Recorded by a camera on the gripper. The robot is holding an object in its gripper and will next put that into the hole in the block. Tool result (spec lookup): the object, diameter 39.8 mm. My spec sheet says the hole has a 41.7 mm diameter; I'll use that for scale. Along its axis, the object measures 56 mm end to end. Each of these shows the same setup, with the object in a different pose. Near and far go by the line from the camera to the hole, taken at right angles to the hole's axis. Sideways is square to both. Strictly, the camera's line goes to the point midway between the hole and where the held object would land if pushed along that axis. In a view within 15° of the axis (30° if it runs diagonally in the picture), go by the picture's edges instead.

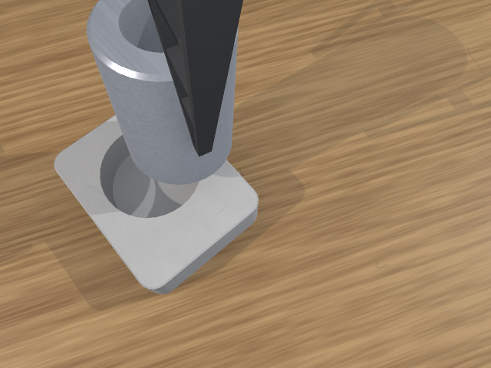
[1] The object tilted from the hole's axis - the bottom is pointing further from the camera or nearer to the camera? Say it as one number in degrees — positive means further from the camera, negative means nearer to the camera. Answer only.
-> -4
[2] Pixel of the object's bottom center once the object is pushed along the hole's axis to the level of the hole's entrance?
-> [185, 153]
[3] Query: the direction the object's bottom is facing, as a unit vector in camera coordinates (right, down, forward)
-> [-0.06, 0.46, 0.89]

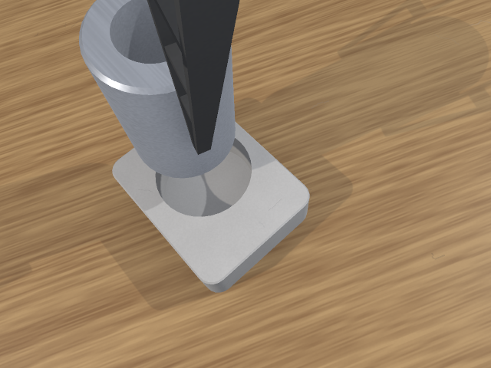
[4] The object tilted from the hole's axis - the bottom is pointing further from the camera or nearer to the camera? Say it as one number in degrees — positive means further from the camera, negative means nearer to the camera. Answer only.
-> +5
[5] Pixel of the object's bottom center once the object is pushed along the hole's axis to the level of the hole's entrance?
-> [194, 156]
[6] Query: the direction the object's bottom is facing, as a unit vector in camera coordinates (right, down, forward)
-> [0.00, 0.36, 0.93]

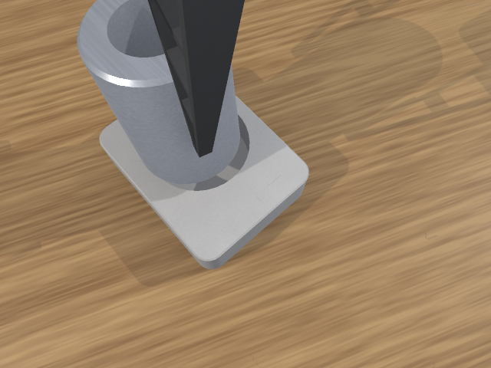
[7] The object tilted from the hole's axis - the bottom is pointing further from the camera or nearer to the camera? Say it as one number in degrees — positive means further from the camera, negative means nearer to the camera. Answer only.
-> -5
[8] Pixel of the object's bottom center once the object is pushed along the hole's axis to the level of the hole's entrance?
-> [191, 146]
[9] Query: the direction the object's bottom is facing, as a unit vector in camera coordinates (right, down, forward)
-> [0.05, 0.43, 0.90]

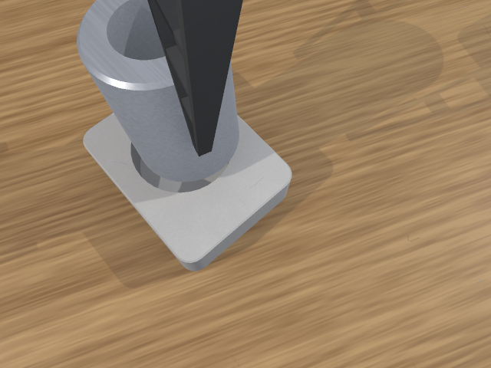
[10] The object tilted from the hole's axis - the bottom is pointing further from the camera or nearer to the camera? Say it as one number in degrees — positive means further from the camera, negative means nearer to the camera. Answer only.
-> -3
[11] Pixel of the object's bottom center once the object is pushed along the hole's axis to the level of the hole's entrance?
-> [190, 145]
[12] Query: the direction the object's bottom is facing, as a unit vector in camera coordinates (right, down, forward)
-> [0.05, 0.40, 0.91]

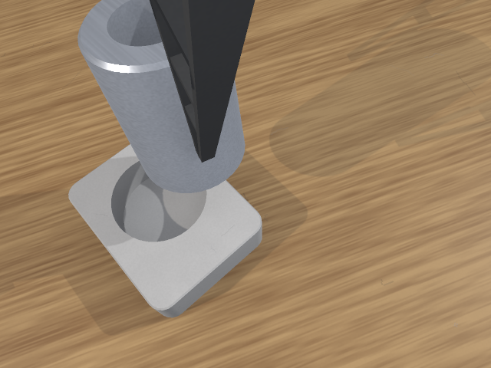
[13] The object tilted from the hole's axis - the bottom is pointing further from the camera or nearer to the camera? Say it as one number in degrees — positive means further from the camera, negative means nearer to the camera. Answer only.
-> -7
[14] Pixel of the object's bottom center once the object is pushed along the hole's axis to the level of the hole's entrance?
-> [202, 180]
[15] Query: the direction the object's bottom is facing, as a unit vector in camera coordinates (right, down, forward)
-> [0.10, 0.55, 0.83]

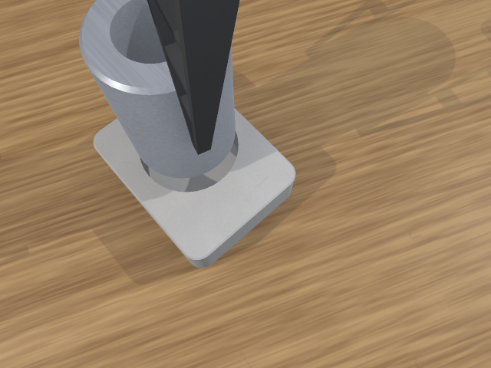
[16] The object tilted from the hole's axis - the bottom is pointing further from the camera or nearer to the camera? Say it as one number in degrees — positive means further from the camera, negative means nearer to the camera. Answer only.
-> 0
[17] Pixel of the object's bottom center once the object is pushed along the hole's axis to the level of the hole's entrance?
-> [188, 145]
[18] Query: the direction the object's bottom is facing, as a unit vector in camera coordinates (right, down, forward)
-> [0.00, 0.36, 0.93]

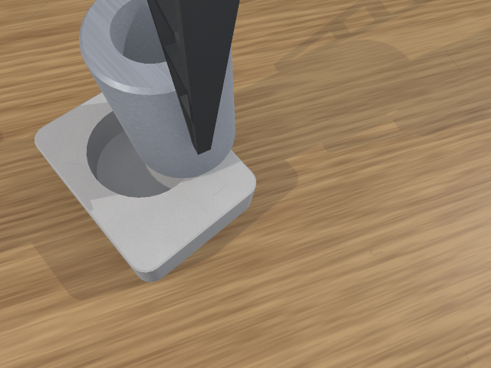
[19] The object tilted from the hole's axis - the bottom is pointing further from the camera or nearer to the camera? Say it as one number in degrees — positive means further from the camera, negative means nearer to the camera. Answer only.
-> +2
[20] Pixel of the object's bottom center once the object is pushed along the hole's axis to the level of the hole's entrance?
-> [184, 135]
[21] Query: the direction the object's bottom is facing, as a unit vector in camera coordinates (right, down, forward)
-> [0.00, 0.36, 0.93]
